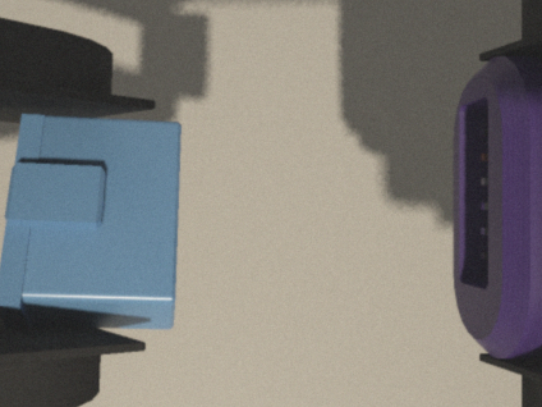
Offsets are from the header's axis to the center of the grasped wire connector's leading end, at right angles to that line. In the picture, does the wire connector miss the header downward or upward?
It misses downward in the picture.

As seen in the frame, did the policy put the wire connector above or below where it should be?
Below

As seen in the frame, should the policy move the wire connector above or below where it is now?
Above

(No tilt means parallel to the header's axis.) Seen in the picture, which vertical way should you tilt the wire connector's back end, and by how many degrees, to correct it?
Down, 2°

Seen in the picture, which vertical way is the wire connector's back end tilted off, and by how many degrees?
Up, 2°

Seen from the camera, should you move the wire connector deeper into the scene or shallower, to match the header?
Deeper

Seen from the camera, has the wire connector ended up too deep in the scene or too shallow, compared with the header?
Too shallow

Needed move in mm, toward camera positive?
-3.8 mm
